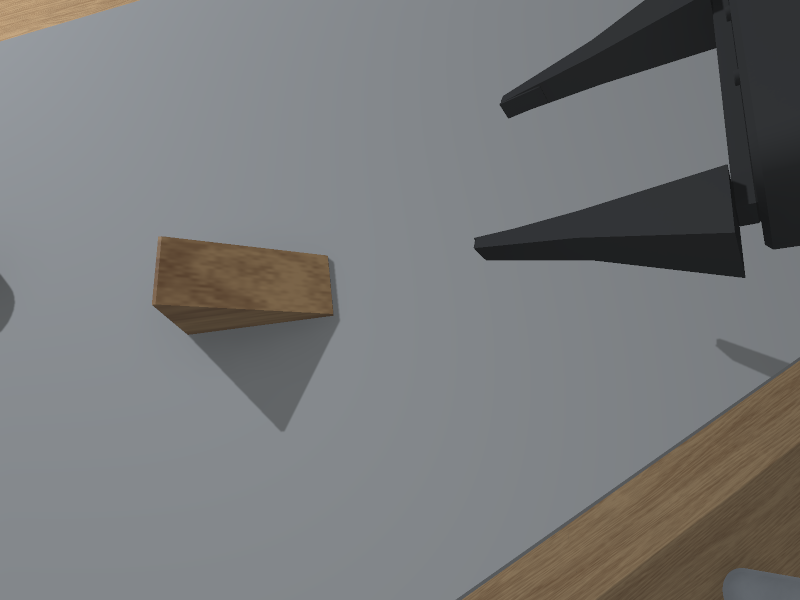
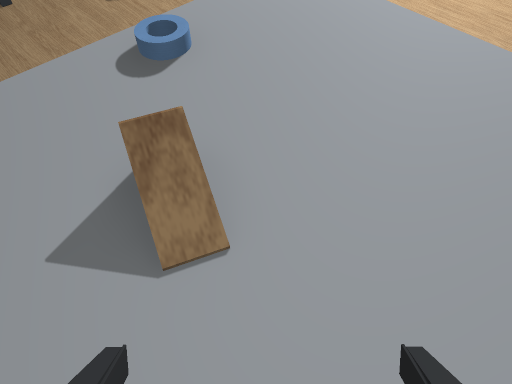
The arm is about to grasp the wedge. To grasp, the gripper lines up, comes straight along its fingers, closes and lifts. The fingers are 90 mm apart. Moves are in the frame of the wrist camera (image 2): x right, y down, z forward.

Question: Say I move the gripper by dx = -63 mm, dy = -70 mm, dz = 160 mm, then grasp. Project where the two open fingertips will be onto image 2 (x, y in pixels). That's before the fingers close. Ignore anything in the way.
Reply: [111, 172] and [234, 171]

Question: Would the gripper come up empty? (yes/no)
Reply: no

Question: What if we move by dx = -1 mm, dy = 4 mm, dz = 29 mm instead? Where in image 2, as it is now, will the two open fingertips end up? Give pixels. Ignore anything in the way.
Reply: [149, 339] and [371, 338]

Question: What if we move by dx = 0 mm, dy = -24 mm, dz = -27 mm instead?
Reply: [94, 311] and [437, 310]

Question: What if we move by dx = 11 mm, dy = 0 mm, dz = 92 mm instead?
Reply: [199, 290] and [360, 290]

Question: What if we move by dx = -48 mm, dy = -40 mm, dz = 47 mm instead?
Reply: [55, 225] and [254, 224]
